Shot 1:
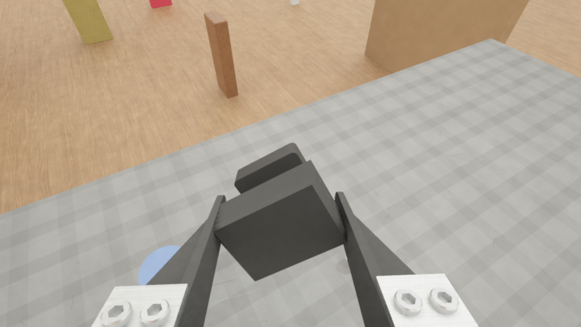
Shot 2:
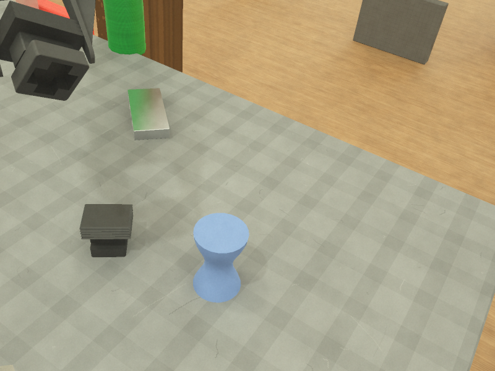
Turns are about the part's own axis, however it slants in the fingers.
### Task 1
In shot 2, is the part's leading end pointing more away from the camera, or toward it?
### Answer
Toward

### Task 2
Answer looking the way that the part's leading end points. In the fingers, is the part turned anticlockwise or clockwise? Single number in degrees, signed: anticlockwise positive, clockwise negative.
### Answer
28

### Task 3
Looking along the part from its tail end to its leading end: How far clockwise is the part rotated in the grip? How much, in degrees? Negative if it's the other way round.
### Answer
-28

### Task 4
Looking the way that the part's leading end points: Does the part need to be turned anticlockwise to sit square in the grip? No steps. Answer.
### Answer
No
